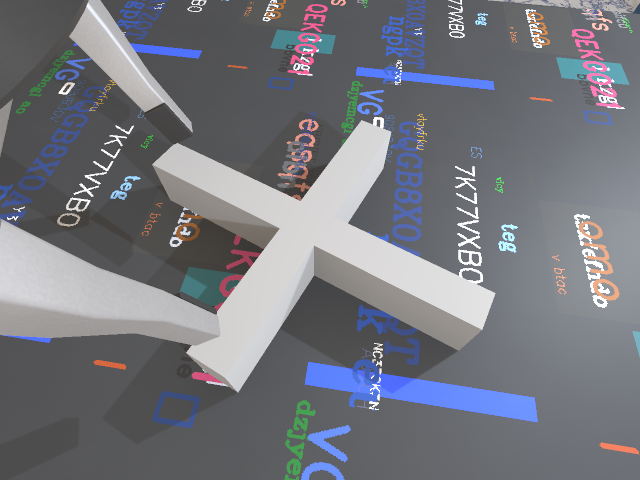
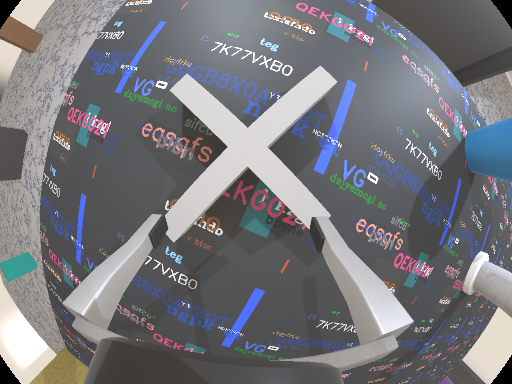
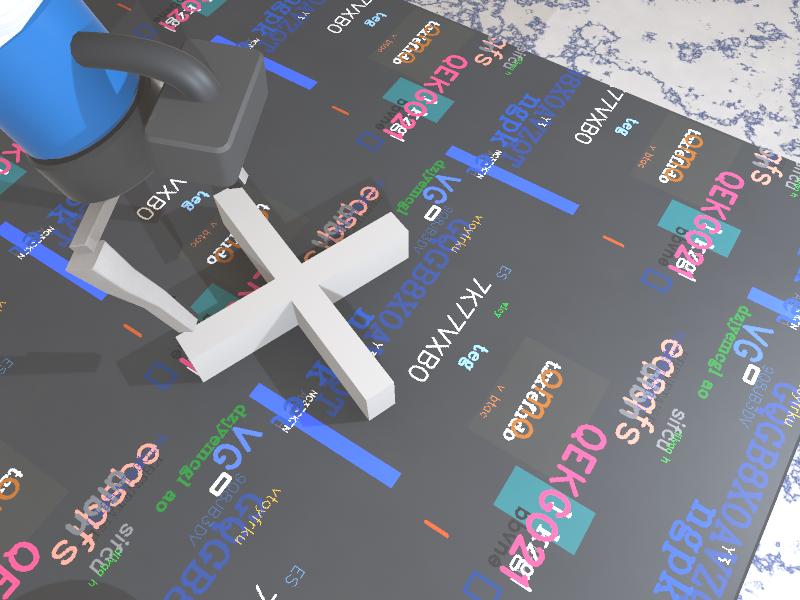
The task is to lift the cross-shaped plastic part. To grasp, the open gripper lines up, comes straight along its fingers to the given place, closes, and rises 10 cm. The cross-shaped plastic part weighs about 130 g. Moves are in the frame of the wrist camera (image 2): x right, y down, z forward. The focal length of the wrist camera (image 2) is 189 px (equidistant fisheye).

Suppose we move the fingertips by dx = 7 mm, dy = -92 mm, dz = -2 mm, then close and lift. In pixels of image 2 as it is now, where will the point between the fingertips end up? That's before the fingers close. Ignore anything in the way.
(248, 77)

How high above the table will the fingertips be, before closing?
36 mm

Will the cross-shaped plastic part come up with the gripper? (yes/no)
no

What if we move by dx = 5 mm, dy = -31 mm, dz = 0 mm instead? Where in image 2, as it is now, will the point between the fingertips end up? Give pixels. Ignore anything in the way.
(245, 170)

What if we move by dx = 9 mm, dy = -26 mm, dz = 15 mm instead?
(252, 181)

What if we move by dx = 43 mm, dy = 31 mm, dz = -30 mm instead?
(322, 295)

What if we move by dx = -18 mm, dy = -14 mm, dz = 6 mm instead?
(208, 199)

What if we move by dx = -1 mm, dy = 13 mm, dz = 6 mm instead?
(235, 242)

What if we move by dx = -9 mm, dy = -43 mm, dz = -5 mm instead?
(219, 148)

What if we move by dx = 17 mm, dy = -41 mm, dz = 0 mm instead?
(265, 152)

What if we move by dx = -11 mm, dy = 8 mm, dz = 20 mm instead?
(223, 231)
